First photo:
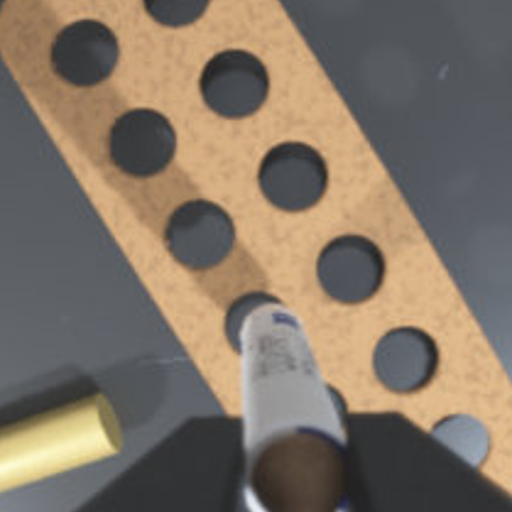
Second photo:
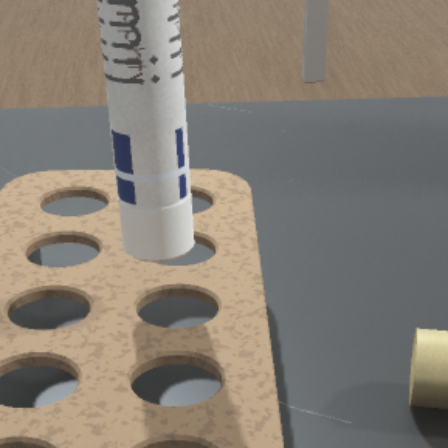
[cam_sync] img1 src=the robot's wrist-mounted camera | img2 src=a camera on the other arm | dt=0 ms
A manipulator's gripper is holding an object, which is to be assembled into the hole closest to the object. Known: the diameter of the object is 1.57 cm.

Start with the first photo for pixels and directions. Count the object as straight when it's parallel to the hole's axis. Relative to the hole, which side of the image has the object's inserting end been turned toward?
Left
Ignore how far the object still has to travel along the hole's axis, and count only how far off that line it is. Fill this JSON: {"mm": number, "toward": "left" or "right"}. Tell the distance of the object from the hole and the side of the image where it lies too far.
{"mm": 4.1, "toward": "right"}
